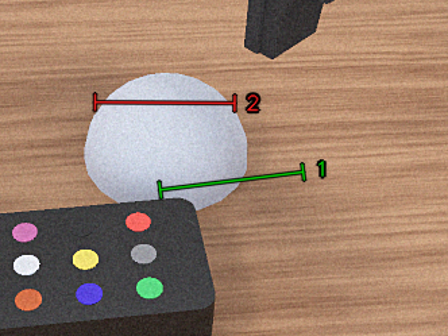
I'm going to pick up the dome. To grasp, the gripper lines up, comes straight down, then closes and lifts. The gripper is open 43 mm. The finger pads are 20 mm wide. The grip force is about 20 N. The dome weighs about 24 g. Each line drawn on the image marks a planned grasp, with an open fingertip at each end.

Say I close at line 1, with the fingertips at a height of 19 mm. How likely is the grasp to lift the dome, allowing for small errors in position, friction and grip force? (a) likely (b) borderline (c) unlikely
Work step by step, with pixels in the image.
Open fingertips: (160, 189) and (303, 172)
Way in: clear.
Between the pads: nothing. They close 5 mm to the side of it.
Answer: c
